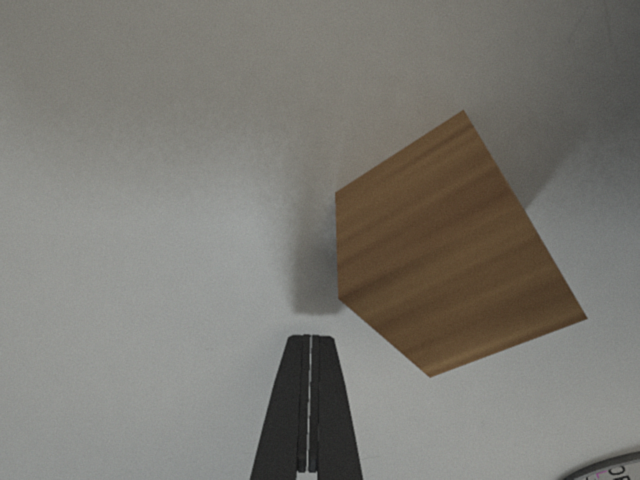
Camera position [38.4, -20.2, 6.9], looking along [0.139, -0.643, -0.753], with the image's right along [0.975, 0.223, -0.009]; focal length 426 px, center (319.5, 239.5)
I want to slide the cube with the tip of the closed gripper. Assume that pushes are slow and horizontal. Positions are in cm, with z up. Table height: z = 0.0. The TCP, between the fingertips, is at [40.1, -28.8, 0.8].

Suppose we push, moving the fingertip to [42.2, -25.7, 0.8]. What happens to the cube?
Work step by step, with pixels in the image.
The push goes from [311, 342] to [443, 268].
In the image, it goes mostly right.
The center of mass is at [446, 248]. Projected to the push's height, it's at [439, 226].
The push's line passes below the center of mass.
Pushing right, below the center of mass, turns it counterclockwise.
Answer: It slides, and turns counterclockwise by about 35° (seen from above).

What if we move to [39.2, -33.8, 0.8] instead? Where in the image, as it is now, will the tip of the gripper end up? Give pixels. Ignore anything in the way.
[252, 430]

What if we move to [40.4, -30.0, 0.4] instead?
[315, 358]
